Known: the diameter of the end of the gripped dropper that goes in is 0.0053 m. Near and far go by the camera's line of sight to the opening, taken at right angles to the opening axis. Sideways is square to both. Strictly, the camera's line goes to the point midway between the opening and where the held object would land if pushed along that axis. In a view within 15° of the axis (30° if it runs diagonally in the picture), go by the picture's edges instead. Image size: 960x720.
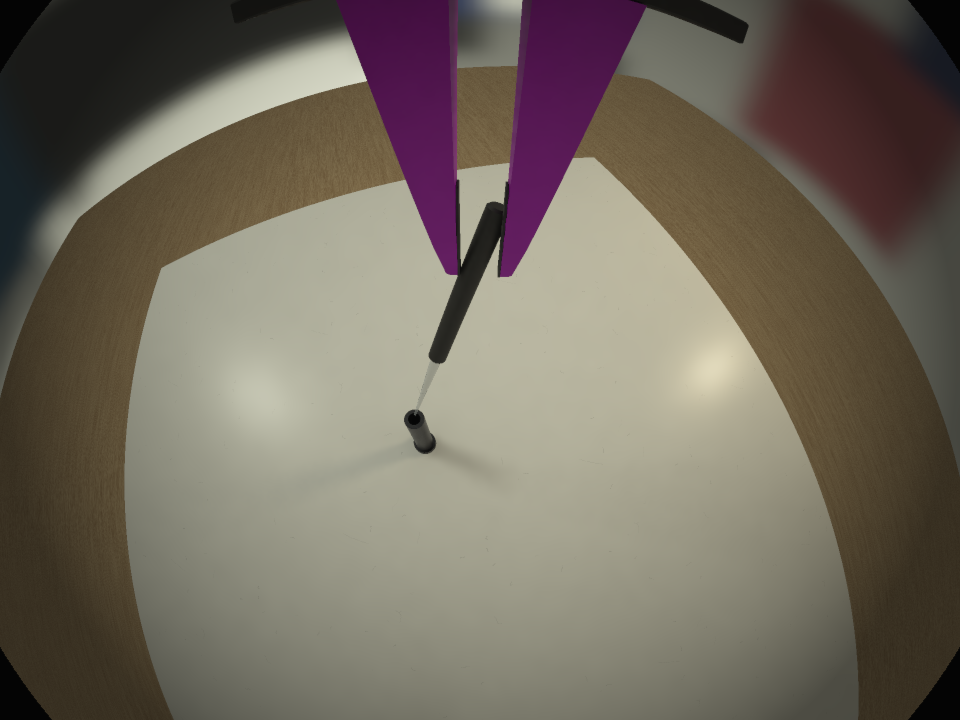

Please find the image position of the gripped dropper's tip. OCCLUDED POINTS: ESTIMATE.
[415, 414]
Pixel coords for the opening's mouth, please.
[414, 418]
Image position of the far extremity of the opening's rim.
[411, 413]
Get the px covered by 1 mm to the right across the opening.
1.6
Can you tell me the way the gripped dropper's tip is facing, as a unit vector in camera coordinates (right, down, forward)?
[-0.34, 0.62, 0.71]
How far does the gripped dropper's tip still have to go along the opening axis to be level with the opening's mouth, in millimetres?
11 mm
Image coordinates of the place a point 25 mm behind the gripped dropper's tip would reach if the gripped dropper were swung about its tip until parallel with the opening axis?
[408, 398]
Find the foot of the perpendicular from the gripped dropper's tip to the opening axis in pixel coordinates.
[411, 412]
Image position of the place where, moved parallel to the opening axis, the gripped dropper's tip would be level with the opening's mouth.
[417, 420]
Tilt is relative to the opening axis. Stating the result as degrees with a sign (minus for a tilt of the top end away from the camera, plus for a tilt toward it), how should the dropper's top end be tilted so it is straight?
+3°
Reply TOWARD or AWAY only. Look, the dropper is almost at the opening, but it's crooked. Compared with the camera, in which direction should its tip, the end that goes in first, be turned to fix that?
AWAY
